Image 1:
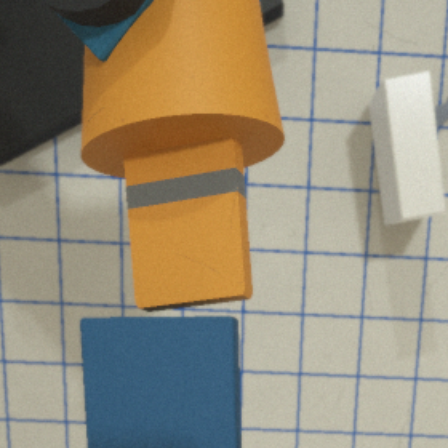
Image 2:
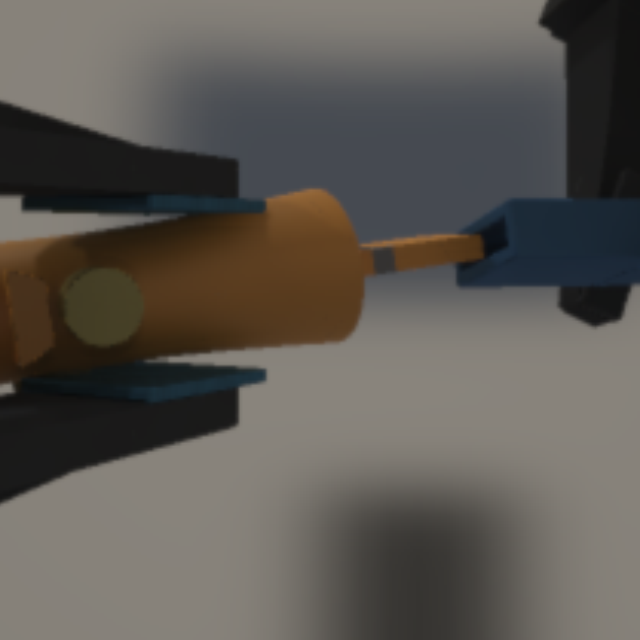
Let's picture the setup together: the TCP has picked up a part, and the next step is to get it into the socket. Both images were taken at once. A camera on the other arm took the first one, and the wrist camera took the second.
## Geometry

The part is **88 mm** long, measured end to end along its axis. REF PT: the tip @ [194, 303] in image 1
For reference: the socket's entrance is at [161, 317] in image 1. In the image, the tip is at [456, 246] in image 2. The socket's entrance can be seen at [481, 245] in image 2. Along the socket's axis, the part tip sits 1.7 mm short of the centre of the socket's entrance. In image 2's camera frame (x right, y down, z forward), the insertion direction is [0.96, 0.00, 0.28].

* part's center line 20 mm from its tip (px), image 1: [182, 153]
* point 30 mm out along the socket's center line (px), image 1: [151, 80]
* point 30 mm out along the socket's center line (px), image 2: [267, 246]
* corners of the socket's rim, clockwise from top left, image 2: [457, 244], [504, 216], [507, 245], [460, 271]
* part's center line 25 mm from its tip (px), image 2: [290, 270]
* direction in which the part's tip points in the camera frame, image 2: [0.92, -0.13, 0.37]
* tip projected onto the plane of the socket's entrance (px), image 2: [467, 246]
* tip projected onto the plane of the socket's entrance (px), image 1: [194, 316]
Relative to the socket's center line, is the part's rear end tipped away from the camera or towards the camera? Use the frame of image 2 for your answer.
towards
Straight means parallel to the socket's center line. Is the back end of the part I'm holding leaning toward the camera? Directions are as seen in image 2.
Yes.
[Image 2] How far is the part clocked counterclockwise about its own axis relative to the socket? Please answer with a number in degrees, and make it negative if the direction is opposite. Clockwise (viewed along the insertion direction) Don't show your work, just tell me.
-13
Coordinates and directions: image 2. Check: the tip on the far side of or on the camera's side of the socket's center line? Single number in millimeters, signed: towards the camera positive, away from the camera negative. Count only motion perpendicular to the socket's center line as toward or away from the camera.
-4.8
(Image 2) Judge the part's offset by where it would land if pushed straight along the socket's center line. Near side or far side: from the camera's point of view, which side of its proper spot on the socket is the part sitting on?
Far side
